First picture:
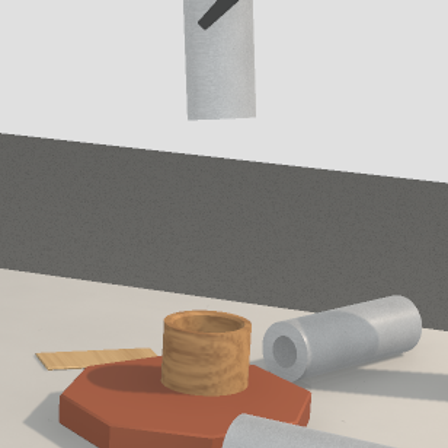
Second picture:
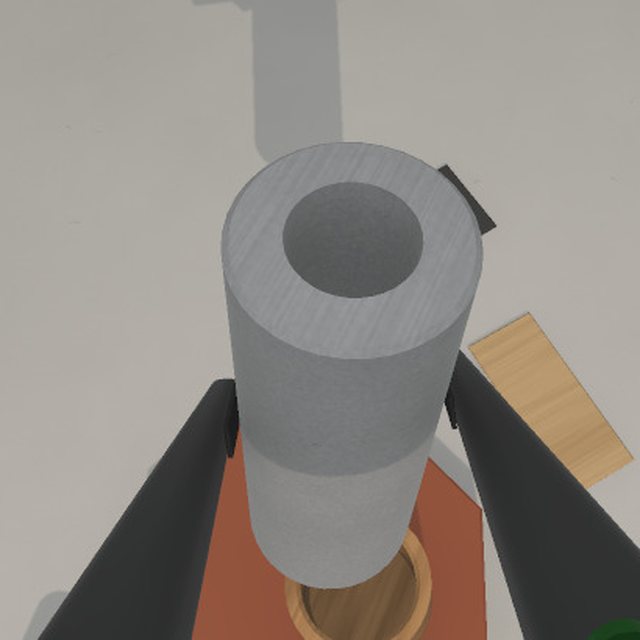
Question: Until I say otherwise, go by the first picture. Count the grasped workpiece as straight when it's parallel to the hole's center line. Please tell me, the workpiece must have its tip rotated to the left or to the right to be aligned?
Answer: To the left.
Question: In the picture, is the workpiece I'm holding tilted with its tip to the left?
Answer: No
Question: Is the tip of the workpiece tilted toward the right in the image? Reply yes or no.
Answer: yes
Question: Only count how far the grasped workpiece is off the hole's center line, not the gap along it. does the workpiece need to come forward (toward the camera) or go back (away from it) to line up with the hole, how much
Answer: forward, 1.1 mm
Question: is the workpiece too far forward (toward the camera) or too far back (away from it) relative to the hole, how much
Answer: too far back, 1.1 mm
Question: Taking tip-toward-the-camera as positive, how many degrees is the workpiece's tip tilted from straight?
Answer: 8 degrees
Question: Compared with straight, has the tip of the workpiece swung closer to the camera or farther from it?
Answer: closer
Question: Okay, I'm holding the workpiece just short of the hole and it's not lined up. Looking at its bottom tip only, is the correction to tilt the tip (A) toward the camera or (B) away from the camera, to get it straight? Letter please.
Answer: B
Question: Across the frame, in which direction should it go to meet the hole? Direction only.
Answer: left
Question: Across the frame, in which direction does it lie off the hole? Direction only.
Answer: right
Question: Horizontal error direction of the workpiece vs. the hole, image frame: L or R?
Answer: R
